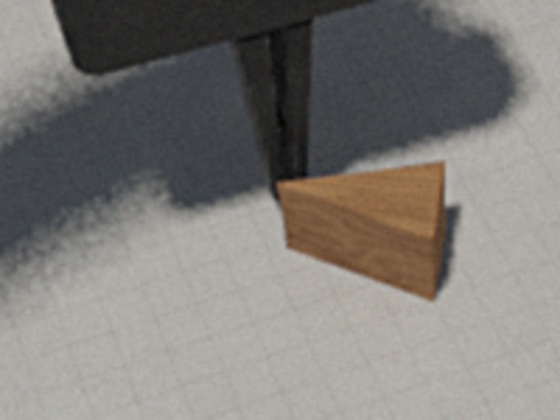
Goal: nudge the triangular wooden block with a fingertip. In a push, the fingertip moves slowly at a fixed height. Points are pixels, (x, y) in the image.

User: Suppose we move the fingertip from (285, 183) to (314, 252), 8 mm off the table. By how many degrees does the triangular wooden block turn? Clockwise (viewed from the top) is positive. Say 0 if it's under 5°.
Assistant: -34

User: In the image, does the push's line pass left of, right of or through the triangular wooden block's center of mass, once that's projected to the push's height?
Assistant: Left of it

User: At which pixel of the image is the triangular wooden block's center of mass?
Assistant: (386, 226)

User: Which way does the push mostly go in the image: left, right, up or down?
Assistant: down
